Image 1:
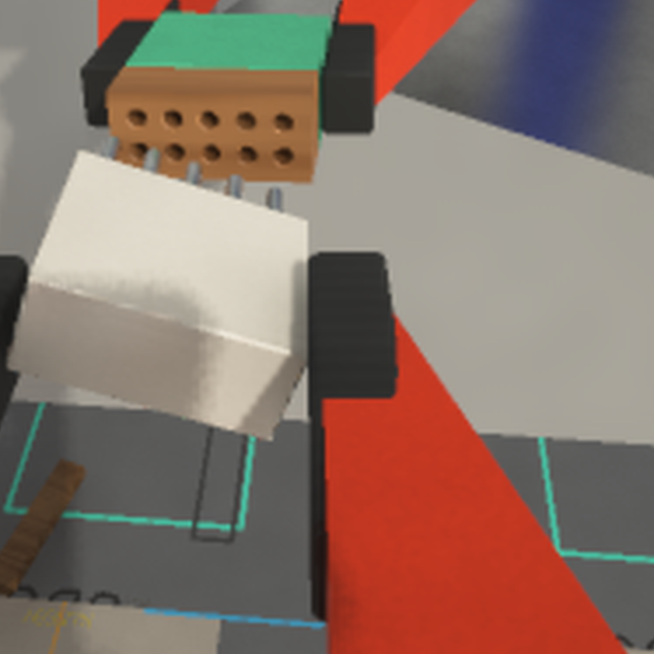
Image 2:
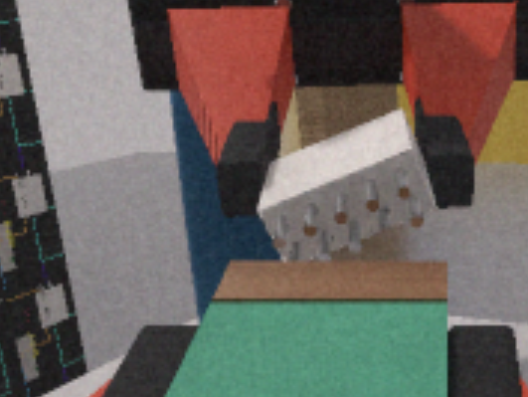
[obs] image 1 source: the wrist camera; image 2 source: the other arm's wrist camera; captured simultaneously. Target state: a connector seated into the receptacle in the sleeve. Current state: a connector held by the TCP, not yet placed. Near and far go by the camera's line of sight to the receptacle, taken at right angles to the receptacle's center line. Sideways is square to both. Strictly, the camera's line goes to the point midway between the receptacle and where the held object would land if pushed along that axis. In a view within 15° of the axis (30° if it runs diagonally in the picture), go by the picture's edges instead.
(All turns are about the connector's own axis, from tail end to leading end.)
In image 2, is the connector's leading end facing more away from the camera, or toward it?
Toward
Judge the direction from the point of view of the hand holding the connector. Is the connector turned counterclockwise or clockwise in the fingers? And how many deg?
21° clockwise
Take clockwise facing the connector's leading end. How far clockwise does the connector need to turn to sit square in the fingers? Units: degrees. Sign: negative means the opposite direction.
21
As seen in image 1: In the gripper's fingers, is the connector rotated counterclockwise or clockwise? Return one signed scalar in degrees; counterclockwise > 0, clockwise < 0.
-21
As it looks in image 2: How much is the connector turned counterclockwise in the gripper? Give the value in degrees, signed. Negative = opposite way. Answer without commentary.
21
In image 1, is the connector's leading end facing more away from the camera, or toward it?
Away
